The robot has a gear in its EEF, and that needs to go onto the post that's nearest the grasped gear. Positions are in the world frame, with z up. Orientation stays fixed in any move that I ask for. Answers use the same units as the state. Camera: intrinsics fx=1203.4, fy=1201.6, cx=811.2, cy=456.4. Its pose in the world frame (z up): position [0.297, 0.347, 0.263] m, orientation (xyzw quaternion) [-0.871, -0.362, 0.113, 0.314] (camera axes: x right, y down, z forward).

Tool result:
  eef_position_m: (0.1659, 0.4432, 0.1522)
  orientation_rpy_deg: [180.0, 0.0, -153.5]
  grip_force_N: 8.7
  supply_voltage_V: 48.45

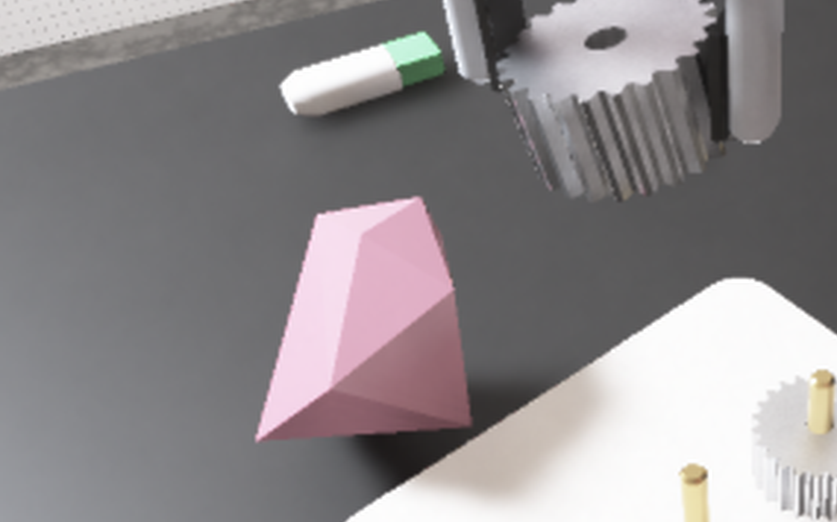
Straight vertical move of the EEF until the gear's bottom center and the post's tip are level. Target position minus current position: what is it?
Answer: (0.0000, 0.0000, -0.0874)
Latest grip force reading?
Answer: 8.7 N
